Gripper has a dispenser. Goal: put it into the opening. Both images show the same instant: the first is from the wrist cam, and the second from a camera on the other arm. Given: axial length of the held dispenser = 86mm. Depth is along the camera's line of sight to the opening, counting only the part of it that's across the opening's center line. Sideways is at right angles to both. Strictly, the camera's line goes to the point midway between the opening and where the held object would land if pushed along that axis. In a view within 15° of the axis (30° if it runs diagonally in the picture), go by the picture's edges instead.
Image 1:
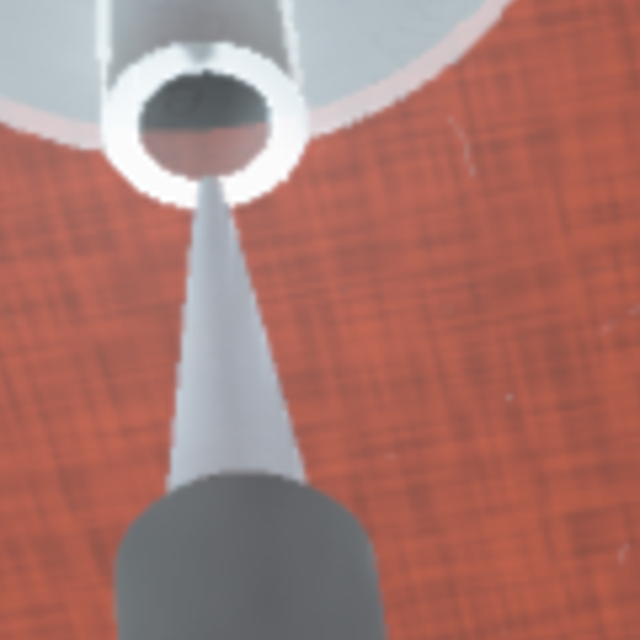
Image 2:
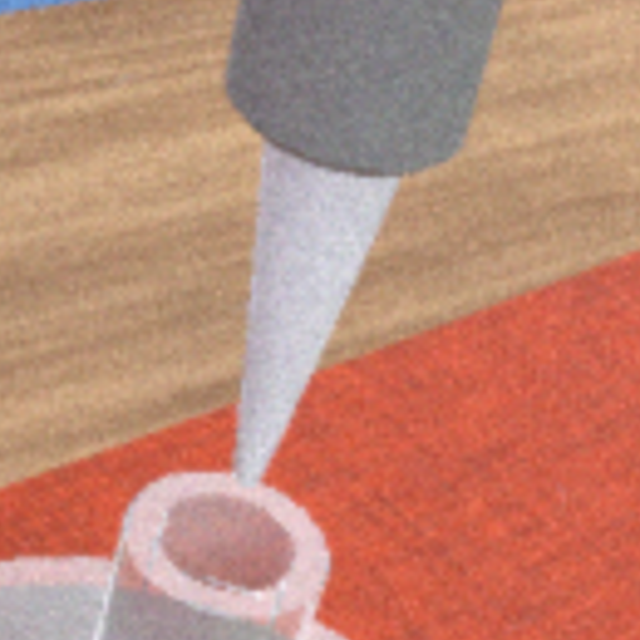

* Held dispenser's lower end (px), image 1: [209, 187]
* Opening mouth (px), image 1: [204, 126]
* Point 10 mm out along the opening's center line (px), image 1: [216, 251]
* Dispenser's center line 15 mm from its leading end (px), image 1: [229, 396]
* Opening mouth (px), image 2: [227, 542]
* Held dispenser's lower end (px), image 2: [245, 478]
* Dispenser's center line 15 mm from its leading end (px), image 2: [303, 268]
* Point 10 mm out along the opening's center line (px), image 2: [264, 413]
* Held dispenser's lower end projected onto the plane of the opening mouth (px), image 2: [226, 543]
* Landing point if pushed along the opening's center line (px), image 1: [204, 125]
